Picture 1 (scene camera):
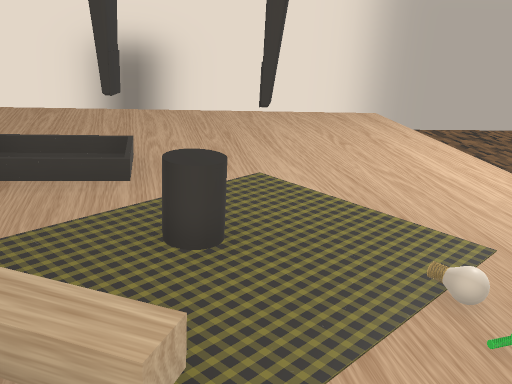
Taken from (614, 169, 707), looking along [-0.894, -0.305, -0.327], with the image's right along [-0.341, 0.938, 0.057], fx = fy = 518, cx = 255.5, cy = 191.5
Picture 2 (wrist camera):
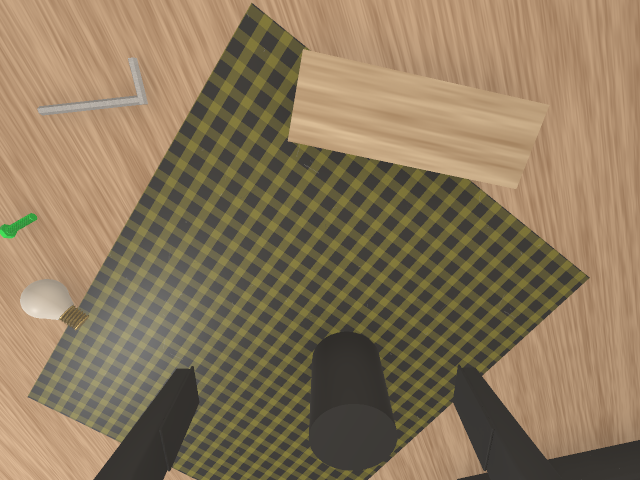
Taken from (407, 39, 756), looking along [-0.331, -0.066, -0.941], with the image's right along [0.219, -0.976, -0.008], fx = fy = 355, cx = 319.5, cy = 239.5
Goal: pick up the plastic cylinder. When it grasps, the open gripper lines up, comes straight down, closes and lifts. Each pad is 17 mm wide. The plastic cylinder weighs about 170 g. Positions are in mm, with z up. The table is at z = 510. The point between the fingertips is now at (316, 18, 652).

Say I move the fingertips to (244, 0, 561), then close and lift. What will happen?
It slips out as the fingers close.

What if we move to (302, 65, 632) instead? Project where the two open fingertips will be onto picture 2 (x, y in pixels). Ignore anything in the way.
(98, 357) and (320, 356)

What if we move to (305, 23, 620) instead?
(207, 350) and (411, 349)

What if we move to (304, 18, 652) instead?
(193, 410) and (443, 409)

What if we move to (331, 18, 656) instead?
(197, 358) and (474, 357)

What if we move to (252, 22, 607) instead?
(204, 415) and (377, 414)

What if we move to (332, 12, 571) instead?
(258, 261) and (425, 260)

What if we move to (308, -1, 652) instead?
(244, 410) and (495, 409)

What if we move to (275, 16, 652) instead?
(190, 465) and (423, 465)
